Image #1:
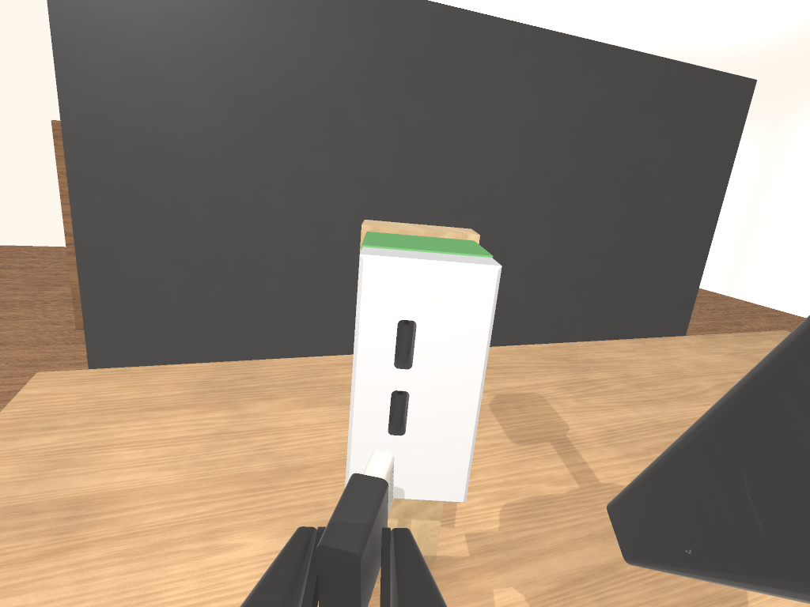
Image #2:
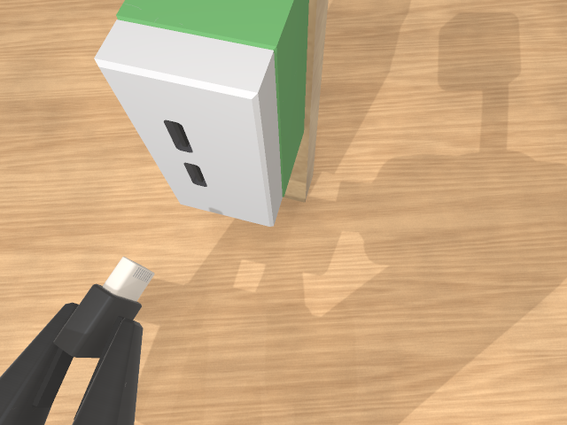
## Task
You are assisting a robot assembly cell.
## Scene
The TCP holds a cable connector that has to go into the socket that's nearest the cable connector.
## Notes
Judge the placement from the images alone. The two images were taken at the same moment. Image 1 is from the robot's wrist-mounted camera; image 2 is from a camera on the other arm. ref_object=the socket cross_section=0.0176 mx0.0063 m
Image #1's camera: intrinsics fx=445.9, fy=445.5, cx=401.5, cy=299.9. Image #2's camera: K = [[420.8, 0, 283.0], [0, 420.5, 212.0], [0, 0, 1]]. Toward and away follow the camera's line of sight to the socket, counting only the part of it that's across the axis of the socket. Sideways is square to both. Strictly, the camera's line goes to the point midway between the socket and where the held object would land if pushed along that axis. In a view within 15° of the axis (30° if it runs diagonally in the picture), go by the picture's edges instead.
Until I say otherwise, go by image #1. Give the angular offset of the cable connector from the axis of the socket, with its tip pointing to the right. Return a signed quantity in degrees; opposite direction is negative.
15
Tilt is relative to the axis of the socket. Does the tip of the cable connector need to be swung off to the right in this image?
No.
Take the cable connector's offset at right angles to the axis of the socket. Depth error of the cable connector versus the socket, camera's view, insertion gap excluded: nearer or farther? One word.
nearer
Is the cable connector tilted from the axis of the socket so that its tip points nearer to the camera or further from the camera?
nearer
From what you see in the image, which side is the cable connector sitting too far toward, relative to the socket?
The left
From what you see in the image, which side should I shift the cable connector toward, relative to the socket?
The right
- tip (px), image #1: [383, 477]
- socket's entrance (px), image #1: [398, 413]
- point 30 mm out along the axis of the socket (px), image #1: [400, 467]
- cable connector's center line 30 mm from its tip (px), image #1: [342, 580]
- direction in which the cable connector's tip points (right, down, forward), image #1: [0.24, -0.34, 0.91]
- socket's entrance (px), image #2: [195, 175]
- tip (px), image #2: [139, 265]
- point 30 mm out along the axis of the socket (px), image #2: [166, 247]
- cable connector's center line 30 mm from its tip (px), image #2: [86, 345]
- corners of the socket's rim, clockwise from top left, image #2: [182, 161], [198, 165], [208, 187], [193, 184]
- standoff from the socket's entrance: 39 mm
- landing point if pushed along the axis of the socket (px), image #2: [181, 167]
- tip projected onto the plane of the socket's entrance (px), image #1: [384, 403]
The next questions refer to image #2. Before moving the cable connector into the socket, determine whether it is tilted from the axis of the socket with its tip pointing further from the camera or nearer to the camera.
nearer
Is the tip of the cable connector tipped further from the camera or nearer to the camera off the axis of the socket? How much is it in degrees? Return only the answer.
nearer, 11°
